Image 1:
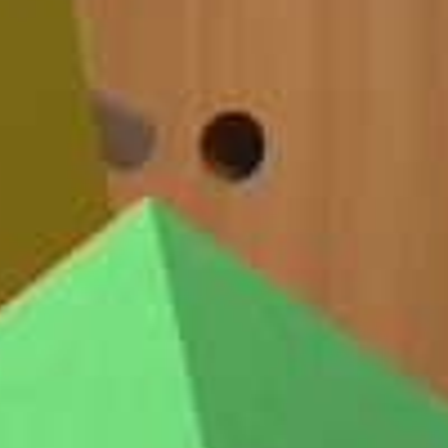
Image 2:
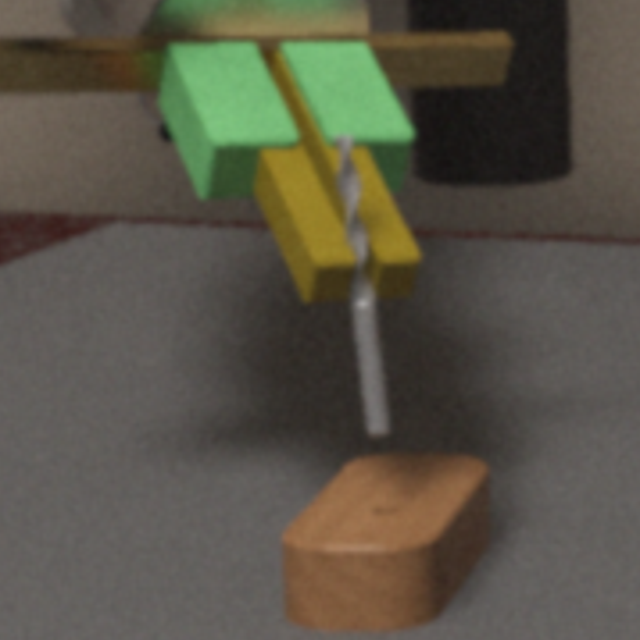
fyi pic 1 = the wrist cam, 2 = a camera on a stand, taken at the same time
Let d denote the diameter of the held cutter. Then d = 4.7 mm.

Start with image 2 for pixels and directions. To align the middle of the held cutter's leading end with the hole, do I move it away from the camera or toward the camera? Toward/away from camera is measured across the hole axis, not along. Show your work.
Image 2: leading end at (379, 433), hole at (385, 511)
Image 1: leading end at (127, 138), hole at (232, 147)
Let g be the gap along the axis, d the offset away from image 2's camera, and s the offset to the right in image 2
s ≈ -0.7 mm
In image 2 it looks 16.3 mm out along the axis: 0.96 g + 0.27 d = 16.3
In image 1 it looks 1.6 mm across the axis (down is positive): 0.85 d + 0.53 s = 1.6
Solving: g = 16.3 mm, d = 2.3 mm
Answer: toward

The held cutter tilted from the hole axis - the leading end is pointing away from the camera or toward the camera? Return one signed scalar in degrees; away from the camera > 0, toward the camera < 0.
+2

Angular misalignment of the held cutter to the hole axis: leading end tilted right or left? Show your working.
Leading end at (379, 433)
50 mm back along its center line: (350, 200)
If it were straight, that would be at (372, 197)
The difference has a component of 21.6 px left
At about 4.93 px/mm, that's 21.6 / 4.93 = 4.4 mm
Its tail end leans asin(4.4 / 50) = 5° that way, so its leading end points right
Answer: right
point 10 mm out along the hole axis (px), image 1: (161, 123)
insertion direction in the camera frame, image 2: [0.00, 0.98, 0.21]
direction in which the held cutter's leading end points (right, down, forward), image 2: [0.09, 0.97, 0.24]
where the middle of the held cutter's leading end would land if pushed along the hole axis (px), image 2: (381, 508)
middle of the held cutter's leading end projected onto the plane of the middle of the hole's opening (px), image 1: (247, 175)

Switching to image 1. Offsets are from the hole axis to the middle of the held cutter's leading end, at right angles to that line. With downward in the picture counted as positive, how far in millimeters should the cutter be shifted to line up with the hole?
-1.6 mm

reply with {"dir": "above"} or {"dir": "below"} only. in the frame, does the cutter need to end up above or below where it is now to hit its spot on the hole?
{"dir": "above"}
